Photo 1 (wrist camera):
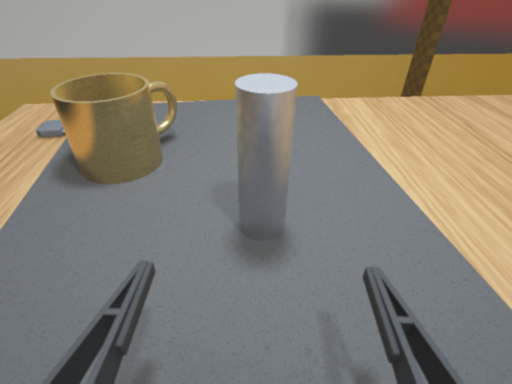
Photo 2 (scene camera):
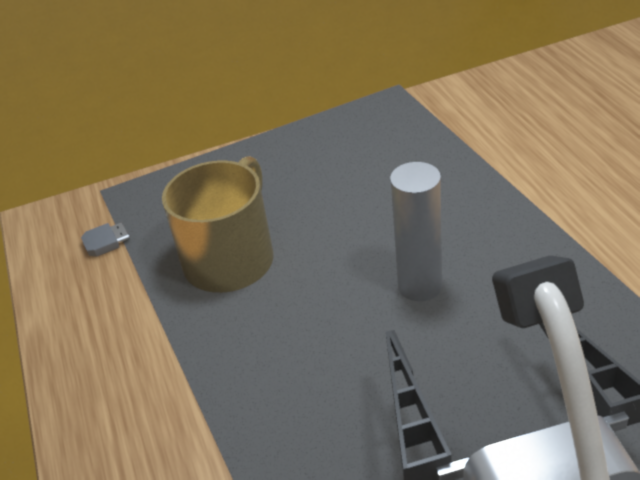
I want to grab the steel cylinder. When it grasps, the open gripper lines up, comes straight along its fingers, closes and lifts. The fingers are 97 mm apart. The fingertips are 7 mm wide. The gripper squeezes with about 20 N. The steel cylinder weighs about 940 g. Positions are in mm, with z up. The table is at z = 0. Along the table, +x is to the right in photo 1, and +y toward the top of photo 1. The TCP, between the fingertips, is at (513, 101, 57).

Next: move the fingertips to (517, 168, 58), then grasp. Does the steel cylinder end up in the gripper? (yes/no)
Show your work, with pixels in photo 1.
Open fingertips: (187, 182) and (339, 185)
Their height above the table: 58 mm
Way in: clear.
Between the pads: nothing. They close 6 mm short of it.
Answer: no

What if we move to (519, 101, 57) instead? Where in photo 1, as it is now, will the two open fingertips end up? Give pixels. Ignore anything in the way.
(166, 266) and (375, 271)

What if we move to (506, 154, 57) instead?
(166, 196) and (327, 200)
